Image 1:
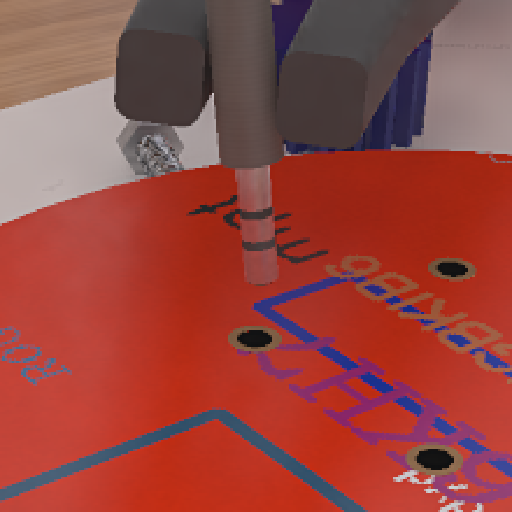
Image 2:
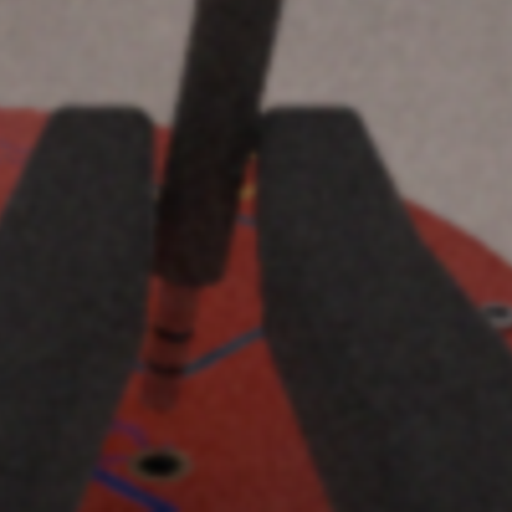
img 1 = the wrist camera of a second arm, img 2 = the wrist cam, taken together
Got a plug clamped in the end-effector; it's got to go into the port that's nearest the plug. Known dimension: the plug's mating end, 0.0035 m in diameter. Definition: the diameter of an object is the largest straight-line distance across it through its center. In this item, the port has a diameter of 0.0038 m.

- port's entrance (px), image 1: [254, 339]
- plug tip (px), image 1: [262, 282]
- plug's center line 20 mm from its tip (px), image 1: [247, 103]
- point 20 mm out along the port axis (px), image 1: [268, 169]
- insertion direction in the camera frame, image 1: [-0.13, 0.95, 0.30]
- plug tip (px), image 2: [157, 405]
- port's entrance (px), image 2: [159, 465]
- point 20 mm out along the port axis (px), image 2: [160, 260]
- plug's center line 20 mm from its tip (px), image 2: [198, 203]
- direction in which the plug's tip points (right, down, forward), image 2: [-0.18, 0.92, 0.36]
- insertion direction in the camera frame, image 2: [-0.01, 0.96, 0.29]
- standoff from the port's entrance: 6.5 mm
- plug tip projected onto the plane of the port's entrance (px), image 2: [157, 469]
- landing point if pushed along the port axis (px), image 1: [257, 336]
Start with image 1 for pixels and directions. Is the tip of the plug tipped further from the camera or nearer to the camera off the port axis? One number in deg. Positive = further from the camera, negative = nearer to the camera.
-6
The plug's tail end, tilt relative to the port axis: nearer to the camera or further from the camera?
further
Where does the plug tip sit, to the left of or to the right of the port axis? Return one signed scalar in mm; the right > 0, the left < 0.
0.3
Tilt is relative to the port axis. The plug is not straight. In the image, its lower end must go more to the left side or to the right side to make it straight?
left
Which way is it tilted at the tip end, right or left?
right
